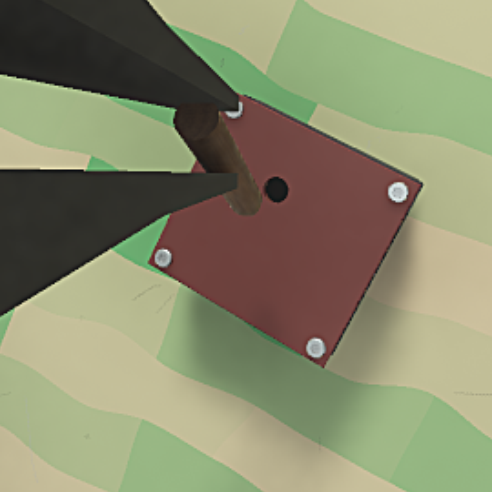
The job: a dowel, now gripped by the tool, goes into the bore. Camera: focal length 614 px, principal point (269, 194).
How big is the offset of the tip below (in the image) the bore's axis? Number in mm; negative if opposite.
3.5

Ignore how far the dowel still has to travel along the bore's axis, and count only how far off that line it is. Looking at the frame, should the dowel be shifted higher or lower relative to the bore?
Higher

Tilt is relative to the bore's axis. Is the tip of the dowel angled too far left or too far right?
Too far left

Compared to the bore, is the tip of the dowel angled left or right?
Left.

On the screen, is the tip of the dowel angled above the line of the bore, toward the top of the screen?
No

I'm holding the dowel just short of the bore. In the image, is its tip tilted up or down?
Down

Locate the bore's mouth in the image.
(275, 190)

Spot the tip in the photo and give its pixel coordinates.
(249, 205)

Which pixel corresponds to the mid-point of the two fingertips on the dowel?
(215, 142)

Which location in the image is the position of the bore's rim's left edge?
(263, 190)

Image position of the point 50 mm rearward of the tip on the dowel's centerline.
(207, 136)

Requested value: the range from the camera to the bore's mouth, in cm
21.7 cm

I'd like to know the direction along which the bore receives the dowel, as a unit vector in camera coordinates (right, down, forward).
[0.26, -0.03, 0.96]

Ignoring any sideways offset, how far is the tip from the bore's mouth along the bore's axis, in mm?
Unclear from nearly end-on: probably 35 to 58 mm. A side view would settle it.

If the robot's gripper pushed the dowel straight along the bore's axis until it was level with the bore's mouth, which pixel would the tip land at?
(286, 200)

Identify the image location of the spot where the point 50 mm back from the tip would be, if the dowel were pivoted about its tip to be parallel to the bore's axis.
(177, 216)
